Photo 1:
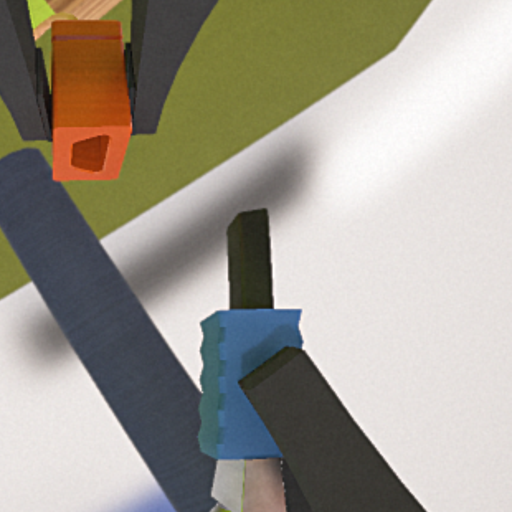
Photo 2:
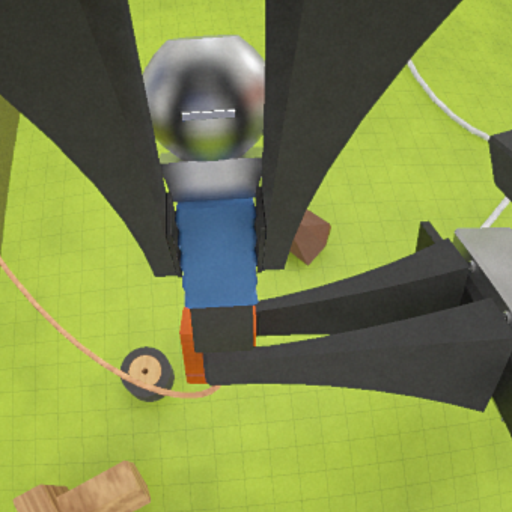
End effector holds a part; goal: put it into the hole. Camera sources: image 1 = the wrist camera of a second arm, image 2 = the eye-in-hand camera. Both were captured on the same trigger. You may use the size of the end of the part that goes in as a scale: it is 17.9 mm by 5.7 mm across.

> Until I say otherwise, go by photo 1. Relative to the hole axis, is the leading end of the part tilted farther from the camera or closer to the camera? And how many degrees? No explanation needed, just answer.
1° farther
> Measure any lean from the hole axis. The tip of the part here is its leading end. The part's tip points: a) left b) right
b
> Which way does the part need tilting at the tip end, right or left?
Left
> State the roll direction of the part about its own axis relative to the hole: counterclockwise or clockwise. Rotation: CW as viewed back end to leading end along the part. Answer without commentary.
Counterclockwise
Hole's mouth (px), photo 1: [89, 156]
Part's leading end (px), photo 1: [244, 220]
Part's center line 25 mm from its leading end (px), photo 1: [248, 337]
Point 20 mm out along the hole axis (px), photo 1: [93, 242]
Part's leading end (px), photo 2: [223, 346]
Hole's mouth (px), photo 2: [218, 319]
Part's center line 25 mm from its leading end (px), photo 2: [219, 275]
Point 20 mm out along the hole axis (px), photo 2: [215, 276]
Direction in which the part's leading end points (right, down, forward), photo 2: [0.08, 0.77, 0.63]
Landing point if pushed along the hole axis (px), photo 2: [226, 384]
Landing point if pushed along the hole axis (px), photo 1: [233, 147]
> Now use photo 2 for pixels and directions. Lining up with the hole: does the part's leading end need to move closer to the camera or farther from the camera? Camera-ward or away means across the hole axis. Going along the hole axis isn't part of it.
Farther
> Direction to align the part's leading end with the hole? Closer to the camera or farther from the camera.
Farther
